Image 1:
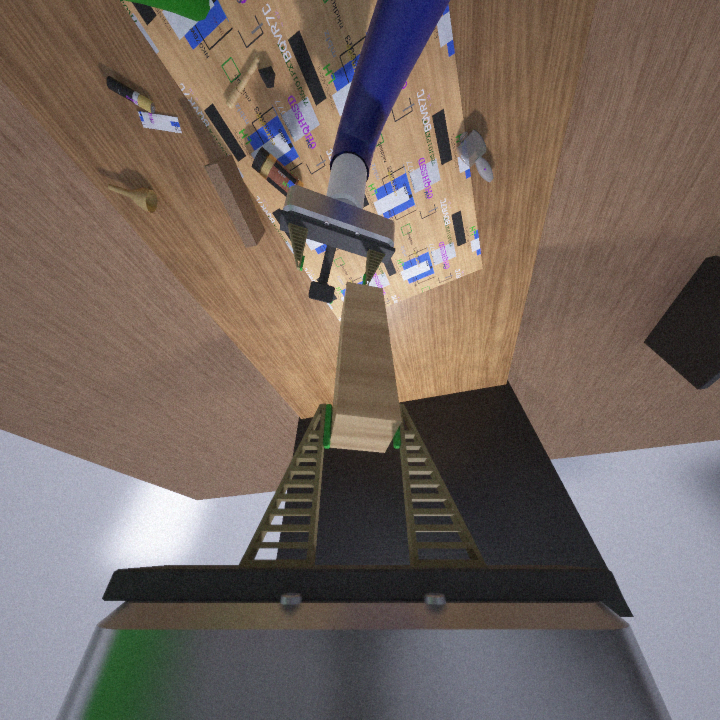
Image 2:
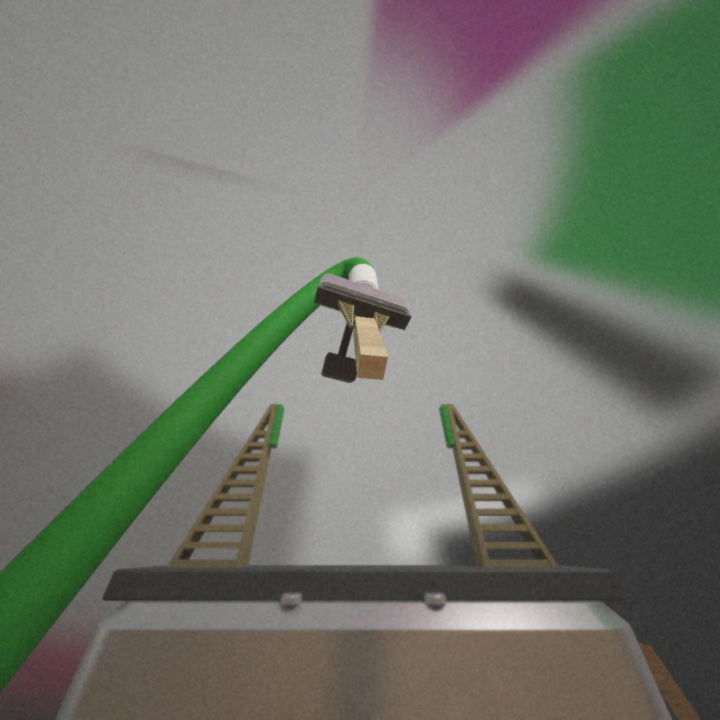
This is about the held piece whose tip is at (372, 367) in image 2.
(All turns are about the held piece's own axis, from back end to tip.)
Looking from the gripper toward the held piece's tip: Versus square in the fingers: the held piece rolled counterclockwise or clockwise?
clockwise

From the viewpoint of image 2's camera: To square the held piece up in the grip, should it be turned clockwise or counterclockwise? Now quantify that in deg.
clockwise, 11°
